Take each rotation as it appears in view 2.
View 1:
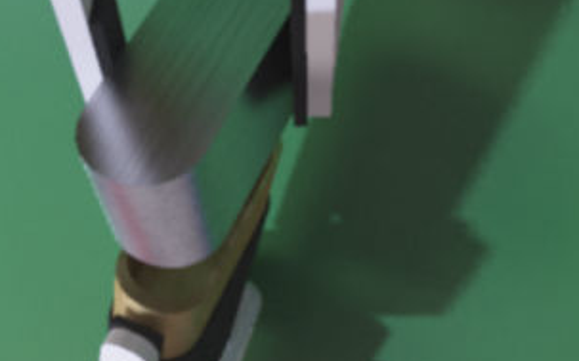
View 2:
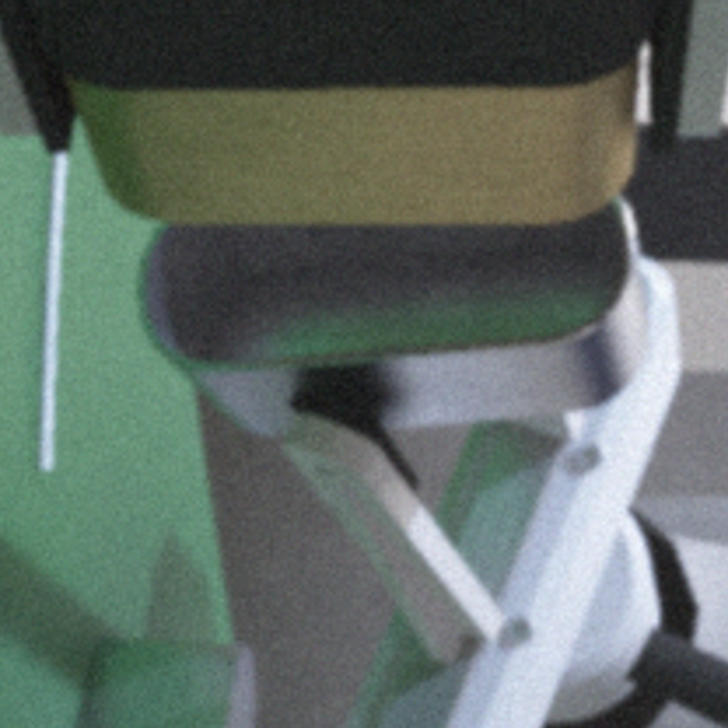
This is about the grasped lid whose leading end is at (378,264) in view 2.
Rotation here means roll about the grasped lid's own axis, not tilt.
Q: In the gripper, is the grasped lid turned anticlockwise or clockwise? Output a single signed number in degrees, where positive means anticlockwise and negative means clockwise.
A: 25
